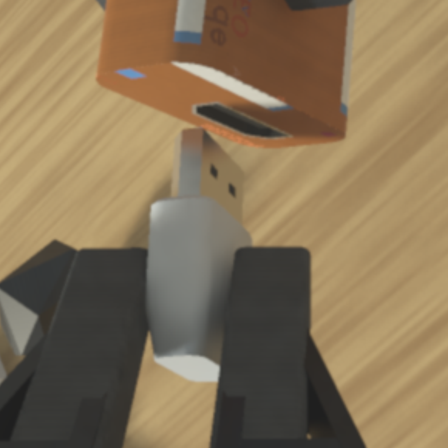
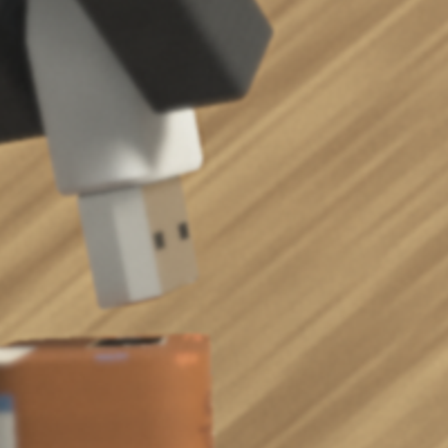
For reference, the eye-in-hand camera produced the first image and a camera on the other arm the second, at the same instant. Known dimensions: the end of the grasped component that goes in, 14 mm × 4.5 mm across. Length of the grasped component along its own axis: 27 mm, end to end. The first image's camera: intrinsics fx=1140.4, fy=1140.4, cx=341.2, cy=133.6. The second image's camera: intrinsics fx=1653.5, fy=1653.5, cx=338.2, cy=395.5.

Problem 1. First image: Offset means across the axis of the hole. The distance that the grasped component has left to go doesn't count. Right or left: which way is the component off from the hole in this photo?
It's off to the left.

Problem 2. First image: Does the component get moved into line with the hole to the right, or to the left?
right

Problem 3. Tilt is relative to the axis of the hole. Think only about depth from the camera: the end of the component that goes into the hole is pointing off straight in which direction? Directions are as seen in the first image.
Away from the camera

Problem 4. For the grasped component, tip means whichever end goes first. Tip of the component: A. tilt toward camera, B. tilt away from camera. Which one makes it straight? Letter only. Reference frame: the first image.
A

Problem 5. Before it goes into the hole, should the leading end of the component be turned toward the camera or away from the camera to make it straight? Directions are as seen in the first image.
toward

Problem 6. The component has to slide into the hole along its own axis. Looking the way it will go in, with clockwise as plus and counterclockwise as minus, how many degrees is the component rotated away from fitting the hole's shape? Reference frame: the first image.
+17.5°

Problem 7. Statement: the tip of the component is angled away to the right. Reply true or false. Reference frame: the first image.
false
